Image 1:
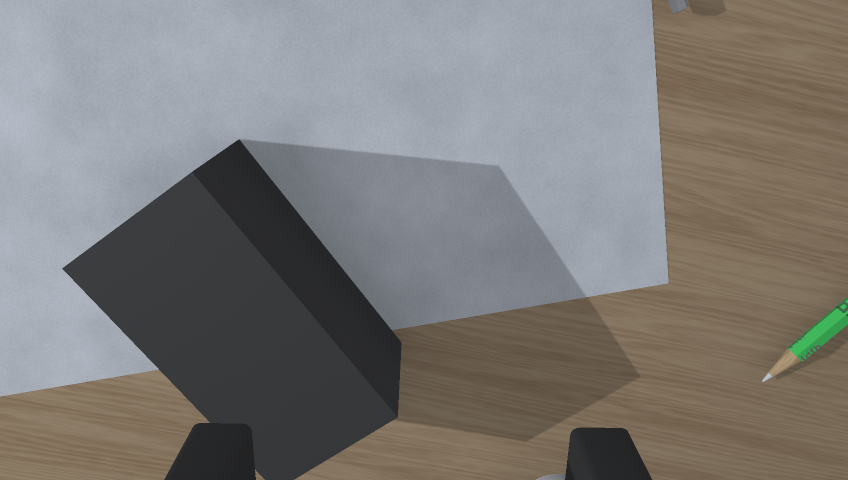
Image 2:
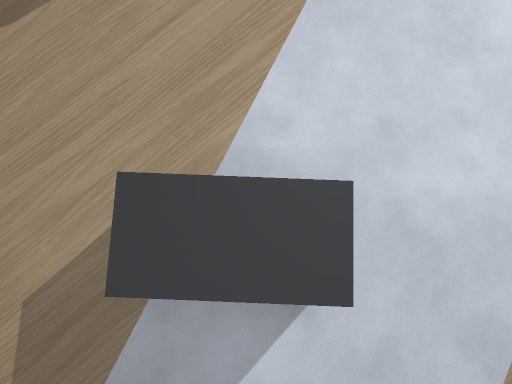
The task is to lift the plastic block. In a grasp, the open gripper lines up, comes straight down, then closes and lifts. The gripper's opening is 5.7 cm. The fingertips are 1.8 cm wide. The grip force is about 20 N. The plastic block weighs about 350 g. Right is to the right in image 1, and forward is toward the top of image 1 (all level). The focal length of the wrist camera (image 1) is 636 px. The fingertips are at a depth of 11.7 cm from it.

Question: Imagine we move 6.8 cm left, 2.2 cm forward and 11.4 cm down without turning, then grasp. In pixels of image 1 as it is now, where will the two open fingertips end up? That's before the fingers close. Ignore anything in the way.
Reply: (131, 192) and (299, 195)

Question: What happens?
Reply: A finger hits the plastic block on the way in.

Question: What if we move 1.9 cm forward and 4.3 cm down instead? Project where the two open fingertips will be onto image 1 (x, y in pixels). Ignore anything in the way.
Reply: (292, 280) and (531, 284)

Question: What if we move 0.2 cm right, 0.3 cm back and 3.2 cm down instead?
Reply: (300, 388) and (544, 391)

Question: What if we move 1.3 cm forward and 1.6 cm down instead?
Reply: (269, 362) and (552, 366)
